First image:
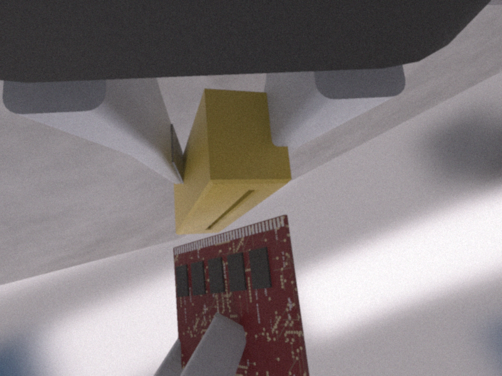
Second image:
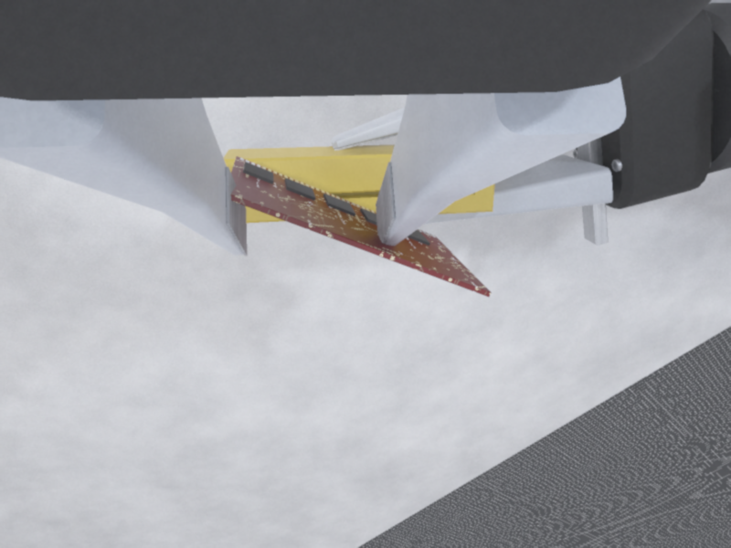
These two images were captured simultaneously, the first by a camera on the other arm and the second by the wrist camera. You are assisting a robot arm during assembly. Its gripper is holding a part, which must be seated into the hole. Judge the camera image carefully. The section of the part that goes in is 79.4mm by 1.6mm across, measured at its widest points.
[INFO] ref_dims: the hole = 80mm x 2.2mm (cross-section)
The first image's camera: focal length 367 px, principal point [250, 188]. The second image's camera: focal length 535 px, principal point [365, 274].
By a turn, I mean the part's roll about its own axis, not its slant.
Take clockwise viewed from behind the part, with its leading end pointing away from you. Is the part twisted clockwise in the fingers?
Yes
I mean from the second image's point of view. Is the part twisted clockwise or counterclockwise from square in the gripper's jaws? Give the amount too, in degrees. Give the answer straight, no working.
Clockwise, 25 degrees
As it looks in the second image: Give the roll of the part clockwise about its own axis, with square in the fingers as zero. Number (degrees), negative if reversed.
+25
